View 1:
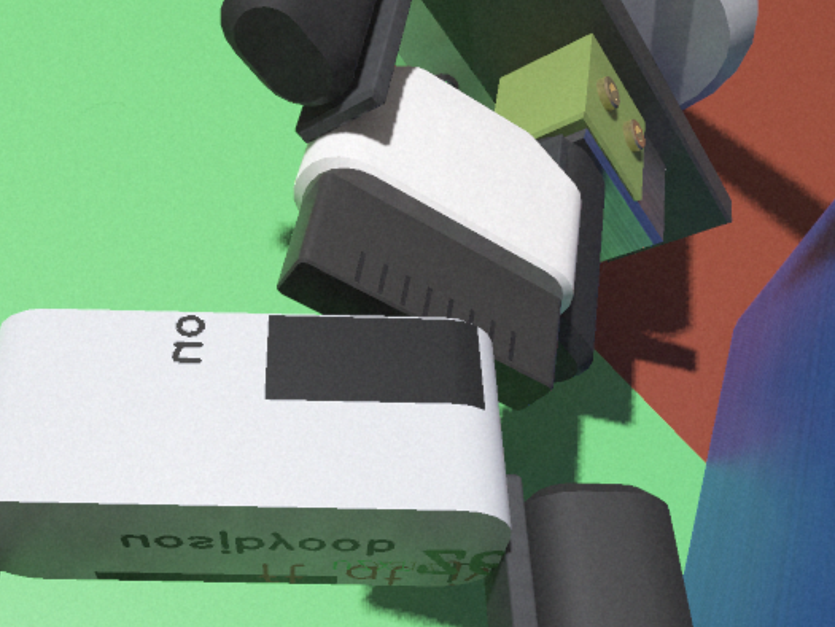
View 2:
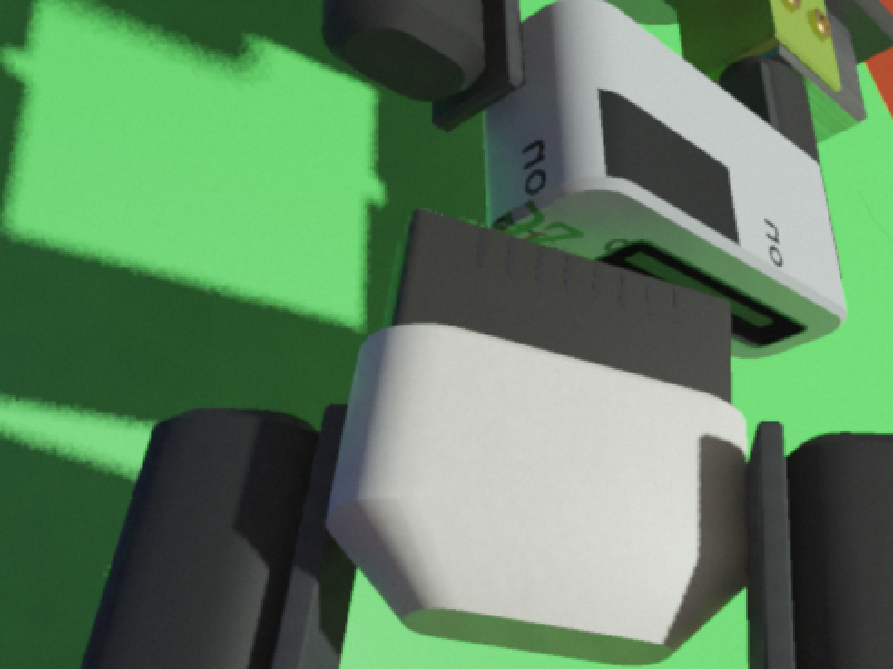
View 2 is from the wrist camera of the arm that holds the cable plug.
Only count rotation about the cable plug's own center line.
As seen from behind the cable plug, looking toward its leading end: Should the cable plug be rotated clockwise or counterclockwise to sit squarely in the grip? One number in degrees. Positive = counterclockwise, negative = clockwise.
23
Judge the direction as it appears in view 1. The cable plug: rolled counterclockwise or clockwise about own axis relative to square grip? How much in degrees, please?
23 deg counterclockwise
